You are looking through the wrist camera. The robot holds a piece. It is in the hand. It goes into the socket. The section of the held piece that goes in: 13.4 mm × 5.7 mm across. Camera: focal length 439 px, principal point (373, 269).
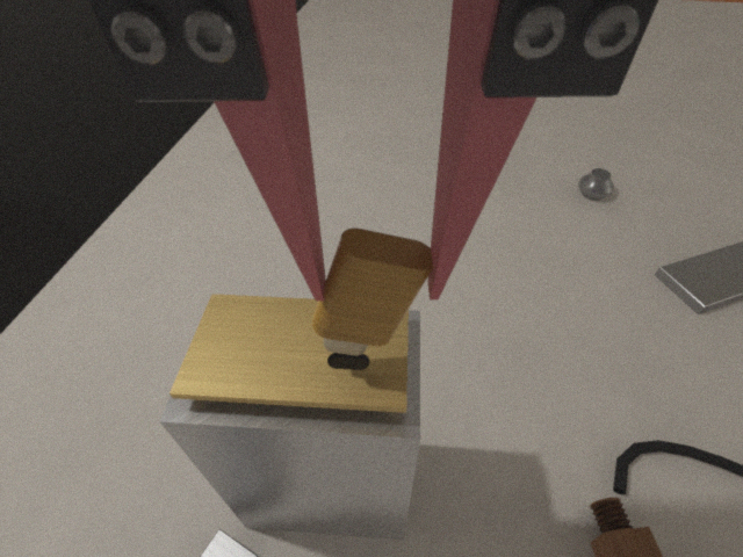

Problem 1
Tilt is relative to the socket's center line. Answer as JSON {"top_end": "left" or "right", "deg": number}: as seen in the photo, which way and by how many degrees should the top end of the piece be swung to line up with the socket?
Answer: {"top_end": "left", "deg": 18}
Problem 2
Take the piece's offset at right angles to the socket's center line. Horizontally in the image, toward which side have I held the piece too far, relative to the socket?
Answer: The left.
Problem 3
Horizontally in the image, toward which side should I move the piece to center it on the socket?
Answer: The right.
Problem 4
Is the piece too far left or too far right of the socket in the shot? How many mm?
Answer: Left, 0.9 mm
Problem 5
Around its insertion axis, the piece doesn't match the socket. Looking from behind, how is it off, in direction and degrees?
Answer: Counter-clockwise by 6°
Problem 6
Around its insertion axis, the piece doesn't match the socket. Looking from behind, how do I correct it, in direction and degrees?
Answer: Clockwise by 6°
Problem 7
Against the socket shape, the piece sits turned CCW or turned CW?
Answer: CCW
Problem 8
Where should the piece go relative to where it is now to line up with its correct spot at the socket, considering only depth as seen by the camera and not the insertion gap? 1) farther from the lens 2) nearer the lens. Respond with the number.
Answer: 1
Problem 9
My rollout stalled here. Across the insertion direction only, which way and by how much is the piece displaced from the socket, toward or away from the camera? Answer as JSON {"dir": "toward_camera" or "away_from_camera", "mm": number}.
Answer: {"dir": "toward_camera", "mm": 1.5}
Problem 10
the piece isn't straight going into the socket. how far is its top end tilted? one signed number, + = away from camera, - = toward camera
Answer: -2°
